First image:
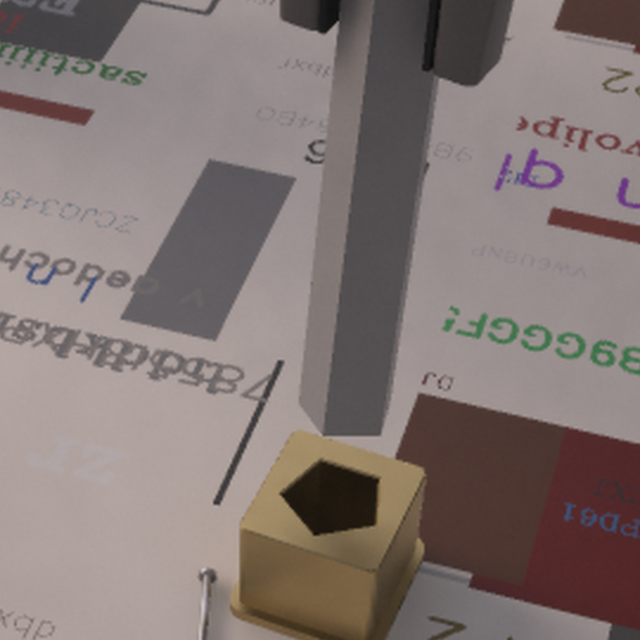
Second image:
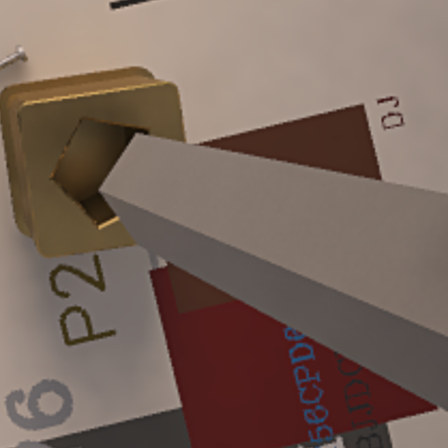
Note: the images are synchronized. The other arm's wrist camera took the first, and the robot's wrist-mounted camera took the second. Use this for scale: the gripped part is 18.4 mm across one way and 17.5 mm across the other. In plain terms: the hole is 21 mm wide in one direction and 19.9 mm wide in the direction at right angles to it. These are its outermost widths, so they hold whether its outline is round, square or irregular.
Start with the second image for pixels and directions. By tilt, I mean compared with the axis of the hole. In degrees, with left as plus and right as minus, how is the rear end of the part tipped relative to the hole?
-9°

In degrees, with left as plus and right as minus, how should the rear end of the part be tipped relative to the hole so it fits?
+9°

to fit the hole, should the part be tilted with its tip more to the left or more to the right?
right

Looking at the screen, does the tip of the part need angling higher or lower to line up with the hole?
Higher

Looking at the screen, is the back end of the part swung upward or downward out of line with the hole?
upward

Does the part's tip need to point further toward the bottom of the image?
No

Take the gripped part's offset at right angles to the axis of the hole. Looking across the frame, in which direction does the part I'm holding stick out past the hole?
To the right.

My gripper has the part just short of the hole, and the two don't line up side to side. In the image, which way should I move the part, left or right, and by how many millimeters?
Left, 3.1 mm

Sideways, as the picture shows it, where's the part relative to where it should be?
Too far right

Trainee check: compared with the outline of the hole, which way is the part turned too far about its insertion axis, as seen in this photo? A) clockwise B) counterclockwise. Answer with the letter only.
A

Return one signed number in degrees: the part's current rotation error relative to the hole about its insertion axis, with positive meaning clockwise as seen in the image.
8
